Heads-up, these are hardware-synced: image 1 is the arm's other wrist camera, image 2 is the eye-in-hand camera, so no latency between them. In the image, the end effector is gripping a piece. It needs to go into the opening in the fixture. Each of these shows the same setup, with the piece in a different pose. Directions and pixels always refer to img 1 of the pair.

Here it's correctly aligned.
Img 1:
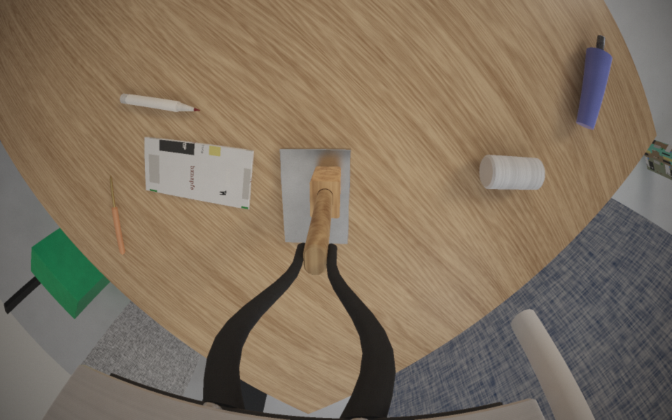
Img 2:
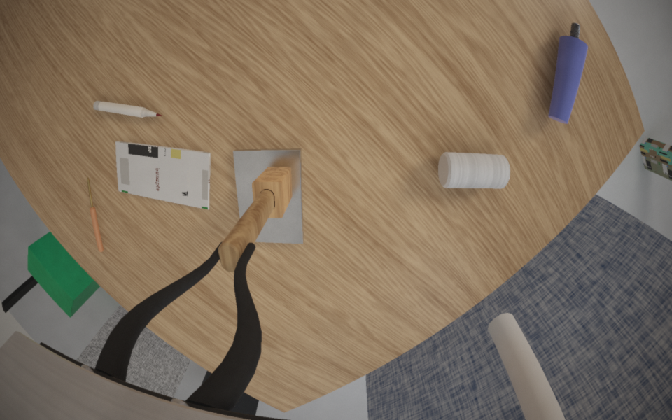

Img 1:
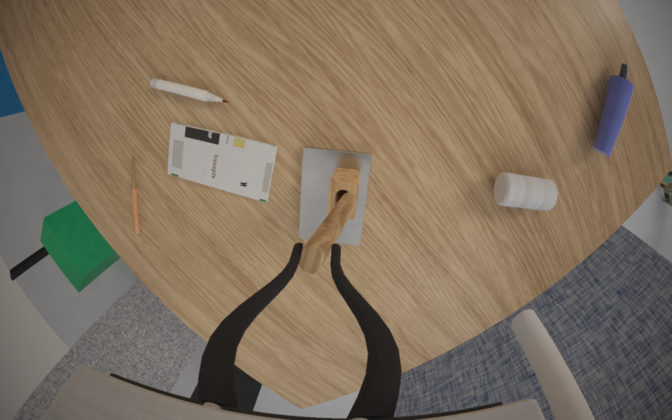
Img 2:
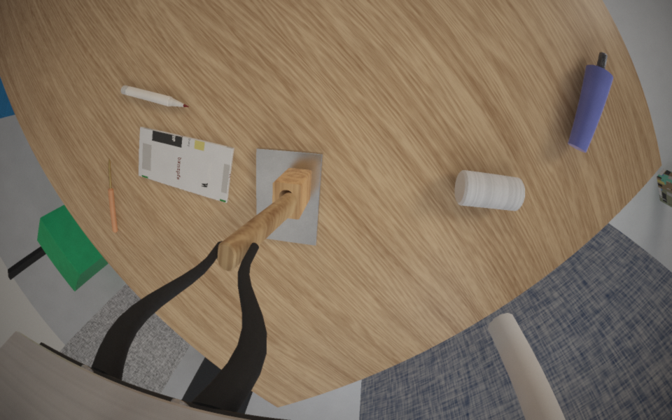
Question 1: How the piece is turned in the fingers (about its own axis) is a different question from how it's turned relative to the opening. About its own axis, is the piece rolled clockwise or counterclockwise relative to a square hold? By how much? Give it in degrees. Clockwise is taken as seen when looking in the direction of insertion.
clockwise, 17 deg

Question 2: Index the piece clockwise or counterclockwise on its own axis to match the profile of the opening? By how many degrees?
counterclockwise, 12 deg
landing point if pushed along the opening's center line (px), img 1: [348, 199]
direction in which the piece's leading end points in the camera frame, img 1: [0.26, -0.35, 0.90]
